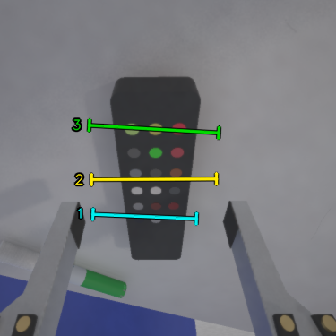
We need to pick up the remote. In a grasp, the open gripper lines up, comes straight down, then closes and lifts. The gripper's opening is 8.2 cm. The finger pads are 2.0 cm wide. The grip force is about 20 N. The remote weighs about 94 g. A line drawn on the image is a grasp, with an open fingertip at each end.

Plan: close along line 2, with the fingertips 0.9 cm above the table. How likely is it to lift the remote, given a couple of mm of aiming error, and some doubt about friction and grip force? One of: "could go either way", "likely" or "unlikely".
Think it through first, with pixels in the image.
Open fingertips: (91, 179) and (216, 178)
Way in: clear.
The fingers overlap it by 0.8 cm from their tips.
Width at the pads: 4.2 cm
Once gripped, the pads press on it head-on.
Weight: about 94 g
Center of mass: (155, 192), 1.3 cm horizontally from the middle of where it's gripped
The pads can hold that.
Answer: likely
